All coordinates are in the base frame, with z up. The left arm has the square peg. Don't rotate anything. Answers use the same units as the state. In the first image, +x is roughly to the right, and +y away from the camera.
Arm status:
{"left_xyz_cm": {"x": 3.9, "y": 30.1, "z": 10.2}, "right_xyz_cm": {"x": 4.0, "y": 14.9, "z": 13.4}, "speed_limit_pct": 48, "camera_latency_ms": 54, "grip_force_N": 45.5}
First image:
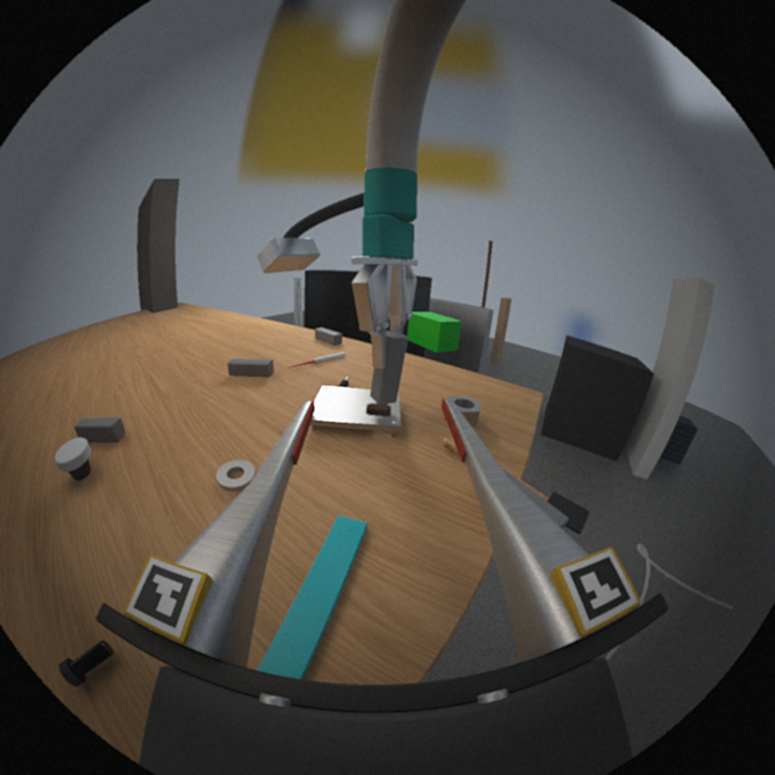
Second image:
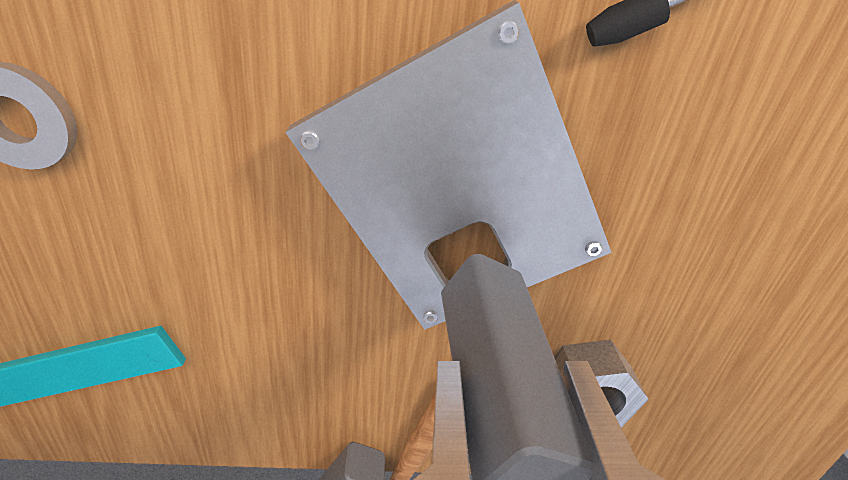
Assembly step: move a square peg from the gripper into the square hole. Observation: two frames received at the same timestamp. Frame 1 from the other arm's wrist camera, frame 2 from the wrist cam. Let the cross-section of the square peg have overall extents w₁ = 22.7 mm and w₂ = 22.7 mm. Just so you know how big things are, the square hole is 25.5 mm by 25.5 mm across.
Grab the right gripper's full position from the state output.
{"x": 4.0, "y": 14.9, "z": 13.4}

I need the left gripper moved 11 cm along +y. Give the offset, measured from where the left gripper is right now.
{"x": 0.0, "y": 11.0, "z": 0.0}
